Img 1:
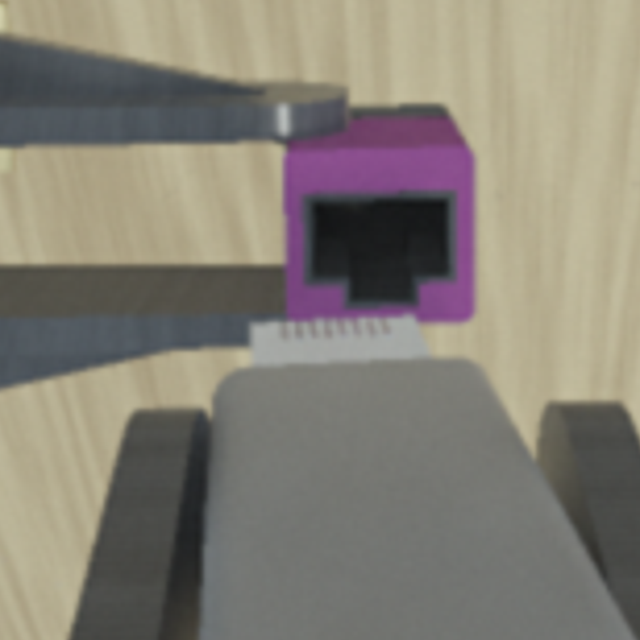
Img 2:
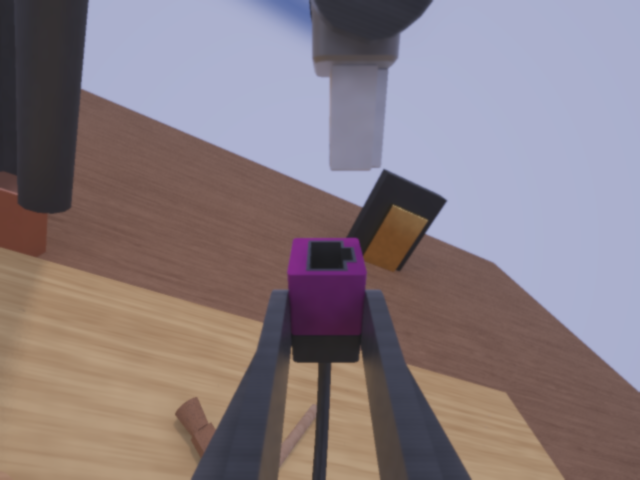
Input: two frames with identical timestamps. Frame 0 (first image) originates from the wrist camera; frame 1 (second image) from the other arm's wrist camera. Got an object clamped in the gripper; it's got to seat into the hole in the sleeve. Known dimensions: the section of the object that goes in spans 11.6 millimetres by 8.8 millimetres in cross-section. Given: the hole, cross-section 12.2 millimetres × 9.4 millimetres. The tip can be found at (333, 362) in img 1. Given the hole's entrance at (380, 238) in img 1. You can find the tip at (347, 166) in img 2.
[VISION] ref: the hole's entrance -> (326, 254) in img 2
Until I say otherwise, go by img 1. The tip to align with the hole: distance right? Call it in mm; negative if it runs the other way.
4.1

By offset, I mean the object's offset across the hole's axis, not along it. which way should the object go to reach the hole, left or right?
right

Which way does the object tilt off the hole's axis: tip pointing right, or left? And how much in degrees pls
5 deg left

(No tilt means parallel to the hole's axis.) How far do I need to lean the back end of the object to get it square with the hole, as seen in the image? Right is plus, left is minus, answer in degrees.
-5°

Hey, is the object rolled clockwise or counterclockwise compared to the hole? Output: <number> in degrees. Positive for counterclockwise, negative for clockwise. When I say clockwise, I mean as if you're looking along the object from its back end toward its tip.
0

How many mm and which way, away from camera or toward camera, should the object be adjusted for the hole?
3.5 mm toward the camera.

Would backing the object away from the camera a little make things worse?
Yes
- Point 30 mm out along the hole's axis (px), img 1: (395, 362)
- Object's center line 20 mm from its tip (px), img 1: (361, 491)
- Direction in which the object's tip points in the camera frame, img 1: [-0.10, -0.22, 0.97]
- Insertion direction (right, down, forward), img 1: [-0.01, -0.22, 0.98]
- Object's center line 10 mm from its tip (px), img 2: (349, 104)
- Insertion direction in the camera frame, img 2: [0.00, 0.89, 0.45]
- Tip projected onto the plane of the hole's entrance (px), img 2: (343, 263)
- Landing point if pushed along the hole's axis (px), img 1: (334, 278)
